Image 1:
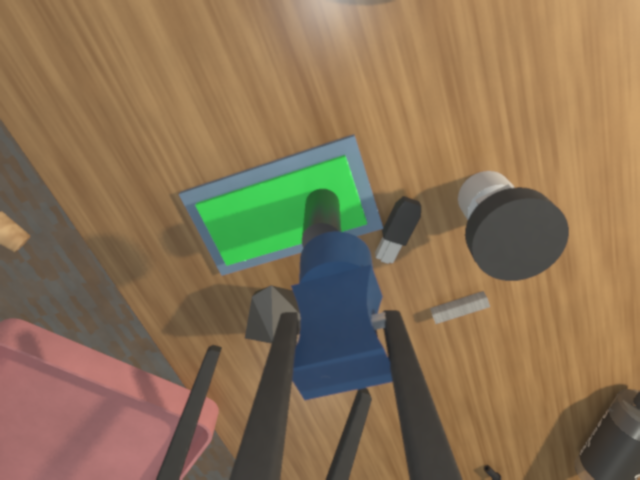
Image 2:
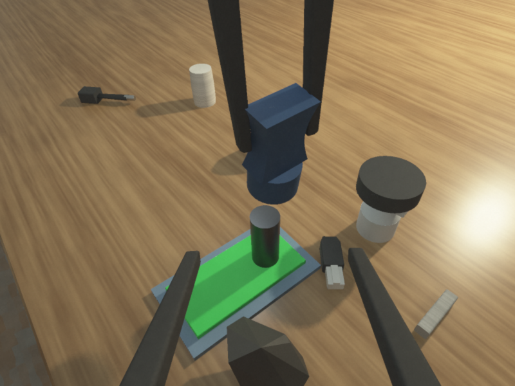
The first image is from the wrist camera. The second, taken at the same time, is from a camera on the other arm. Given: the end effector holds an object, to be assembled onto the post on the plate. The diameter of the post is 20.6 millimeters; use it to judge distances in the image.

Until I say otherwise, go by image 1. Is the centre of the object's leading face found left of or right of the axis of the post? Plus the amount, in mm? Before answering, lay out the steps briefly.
Leading end at (335, 259), post at (321, 241)
Gap along the axis ≈ 24.4 mm
Pushed straight on, it lands at (334, 234)
Its miss has a component of 13.0 px right
Scale that way ≈ 1.98 px/mm
Offset = 13.0 / 1.98 = 6.6 mm
Final answer: 6.6 mm right
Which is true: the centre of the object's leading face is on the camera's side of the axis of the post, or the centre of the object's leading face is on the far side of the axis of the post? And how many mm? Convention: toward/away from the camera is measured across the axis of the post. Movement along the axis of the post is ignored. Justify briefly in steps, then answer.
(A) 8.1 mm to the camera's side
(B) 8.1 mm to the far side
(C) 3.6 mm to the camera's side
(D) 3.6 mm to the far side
Image 1: leading end at (335, 259), post at (321, 241)
Image 2: leading end at (272, 184), post at (264, 216)
Let g be the gap along the axis, d the offset away from image 1's camera, and s the offset to the right in image 1
s ≈ 6.6 mm
In image 1 it looks 8.4 mm out along the axis: 0.48 g + 0.88 d - 0.03 s = 8.4
In image 2 it looks 20.4 mm out along the axis: 0.66 g - 0.71 d + 0.25 s = 20.4
Solving: g = 24.5 mm, d = -3.6 mm
Final answer: C
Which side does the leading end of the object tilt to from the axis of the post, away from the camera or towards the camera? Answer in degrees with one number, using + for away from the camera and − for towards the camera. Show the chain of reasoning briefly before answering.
If it were straight, the object would be seen about 31° from end-on
It's seen about 40° from end-on
Its rear end leans 40 - 31 = 9° away from the camera, so its leading end points towards the camera
Final answer: -9
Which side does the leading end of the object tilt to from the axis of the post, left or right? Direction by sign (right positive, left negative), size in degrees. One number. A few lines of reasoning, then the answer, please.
Leading end at (335, 259)
50 mm back along its center line: (340, 346)
If it were straight, that would be at (337, 332)
The difference has a component of 2.7 px right
At about 2.76 px/mm, that's 2.7 / 2.76 = 1.0 mm
Its rear end leans asin(1.0 / 50) = 1° that way, so its leading end points left
Final answer: -1
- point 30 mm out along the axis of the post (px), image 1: (321, 273)
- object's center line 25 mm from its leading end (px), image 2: (275, 156)
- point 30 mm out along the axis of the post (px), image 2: (264, 183)
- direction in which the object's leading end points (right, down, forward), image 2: [-0.04, 0.61, 0.79]
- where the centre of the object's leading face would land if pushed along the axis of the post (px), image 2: (272, 210)
